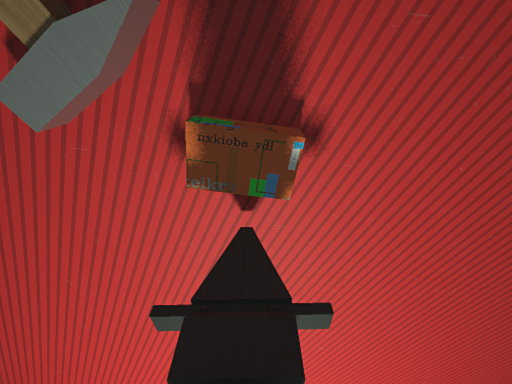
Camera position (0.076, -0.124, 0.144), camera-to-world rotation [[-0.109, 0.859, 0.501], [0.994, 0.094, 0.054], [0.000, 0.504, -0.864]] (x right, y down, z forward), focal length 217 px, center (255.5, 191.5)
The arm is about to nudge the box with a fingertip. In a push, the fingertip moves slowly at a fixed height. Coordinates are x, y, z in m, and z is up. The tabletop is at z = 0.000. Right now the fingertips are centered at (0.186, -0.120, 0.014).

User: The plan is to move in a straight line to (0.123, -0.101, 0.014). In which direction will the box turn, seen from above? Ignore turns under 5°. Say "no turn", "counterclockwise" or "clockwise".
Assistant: counterclockwise
